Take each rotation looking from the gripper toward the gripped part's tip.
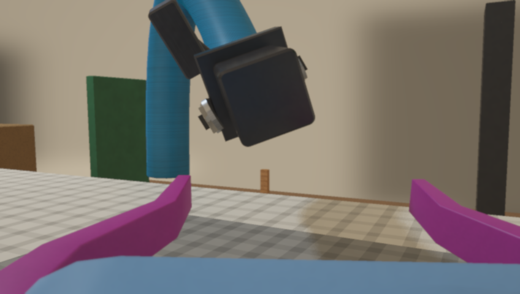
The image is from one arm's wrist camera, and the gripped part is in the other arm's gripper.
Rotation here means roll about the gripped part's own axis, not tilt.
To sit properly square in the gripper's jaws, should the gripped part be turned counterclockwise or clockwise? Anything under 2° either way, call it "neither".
clockwise

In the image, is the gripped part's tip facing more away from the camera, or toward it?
toward
